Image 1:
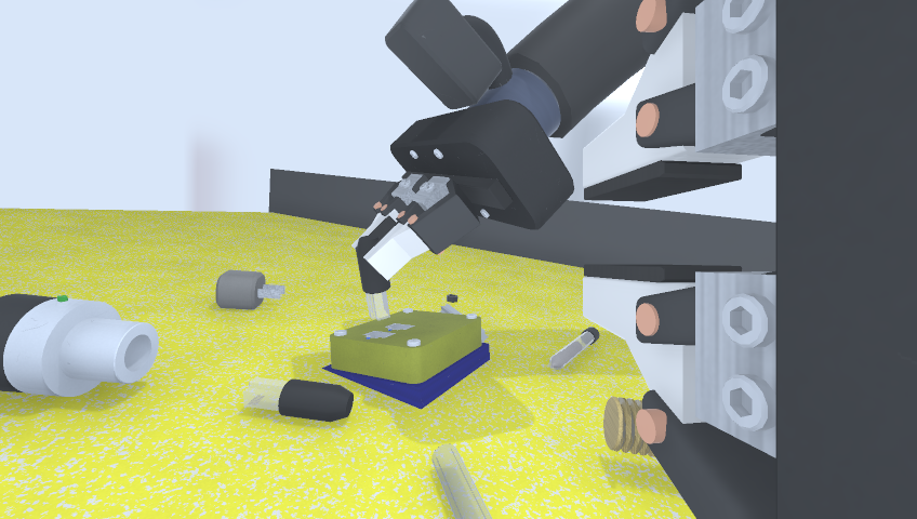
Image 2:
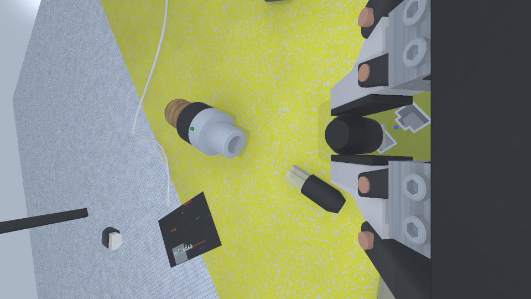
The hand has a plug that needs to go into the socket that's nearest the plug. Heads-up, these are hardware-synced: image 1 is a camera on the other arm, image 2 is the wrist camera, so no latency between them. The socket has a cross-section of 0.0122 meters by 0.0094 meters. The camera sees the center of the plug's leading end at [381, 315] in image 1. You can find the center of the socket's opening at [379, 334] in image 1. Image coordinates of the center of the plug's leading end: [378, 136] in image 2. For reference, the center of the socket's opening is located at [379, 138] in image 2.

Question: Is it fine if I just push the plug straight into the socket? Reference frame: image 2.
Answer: No. Swing the plug's back end 10° right and 9° up in the image, pivoting on its leading end. Roll it 37° counterclockwise, as seen from its back end. Move the plug 0.8 mm left and 1.5 mm up in the image. Then slide it straight in.
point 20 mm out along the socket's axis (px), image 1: [377, 296]
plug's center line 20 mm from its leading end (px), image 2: [361, 135]
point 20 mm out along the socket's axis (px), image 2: [371, 129]
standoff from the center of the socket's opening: 10.2 mm
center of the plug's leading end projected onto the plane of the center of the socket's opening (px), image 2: [381, 140]
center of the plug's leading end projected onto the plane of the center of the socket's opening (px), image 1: [381, 334]

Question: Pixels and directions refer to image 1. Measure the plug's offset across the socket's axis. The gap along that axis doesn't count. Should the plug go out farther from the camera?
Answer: Yes

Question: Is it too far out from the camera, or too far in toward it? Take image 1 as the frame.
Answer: Too far in toward the camera, 1.1 mm.
